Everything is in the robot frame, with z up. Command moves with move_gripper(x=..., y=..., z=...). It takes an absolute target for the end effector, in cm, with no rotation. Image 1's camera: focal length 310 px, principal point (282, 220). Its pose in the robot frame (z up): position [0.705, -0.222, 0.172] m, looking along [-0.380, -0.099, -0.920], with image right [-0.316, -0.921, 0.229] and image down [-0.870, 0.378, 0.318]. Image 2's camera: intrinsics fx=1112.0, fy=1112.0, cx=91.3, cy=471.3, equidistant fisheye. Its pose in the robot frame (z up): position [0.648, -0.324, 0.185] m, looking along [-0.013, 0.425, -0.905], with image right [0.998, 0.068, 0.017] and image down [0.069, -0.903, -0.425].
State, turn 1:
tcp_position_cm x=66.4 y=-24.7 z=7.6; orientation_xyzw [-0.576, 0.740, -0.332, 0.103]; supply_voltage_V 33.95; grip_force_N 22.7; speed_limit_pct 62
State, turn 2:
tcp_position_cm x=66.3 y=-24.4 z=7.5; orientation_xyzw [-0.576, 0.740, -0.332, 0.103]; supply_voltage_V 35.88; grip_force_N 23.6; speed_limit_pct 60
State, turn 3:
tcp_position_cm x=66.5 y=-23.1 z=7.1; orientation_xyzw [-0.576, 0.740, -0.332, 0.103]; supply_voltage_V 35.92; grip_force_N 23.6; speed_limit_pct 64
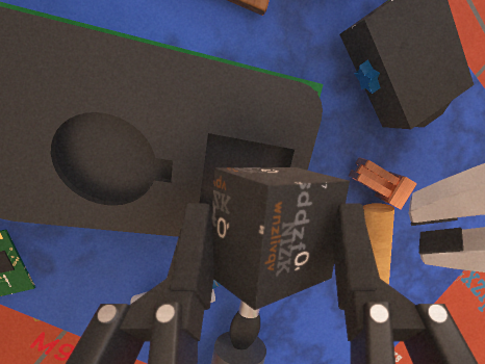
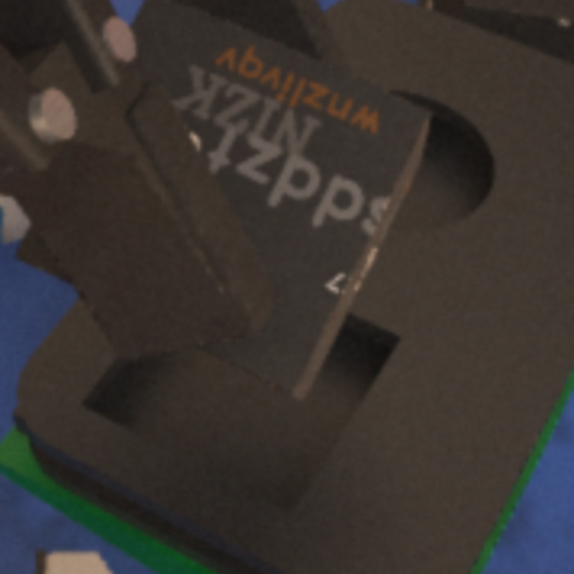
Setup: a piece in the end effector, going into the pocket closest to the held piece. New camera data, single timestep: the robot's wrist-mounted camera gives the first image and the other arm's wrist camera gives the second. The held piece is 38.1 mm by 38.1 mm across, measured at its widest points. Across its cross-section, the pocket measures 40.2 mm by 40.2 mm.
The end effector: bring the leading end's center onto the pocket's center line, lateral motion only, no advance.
move_gripper(x=66.6, y=-23.1, z=7.1)

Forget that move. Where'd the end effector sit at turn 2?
x=66.3 y=-24.4 z=7.5
